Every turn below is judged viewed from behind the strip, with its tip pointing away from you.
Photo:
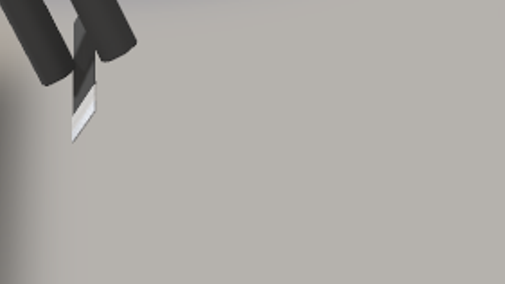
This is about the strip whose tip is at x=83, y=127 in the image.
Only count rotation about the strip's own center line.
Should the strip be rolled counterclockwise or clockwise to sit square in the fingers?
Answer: counterclockwise
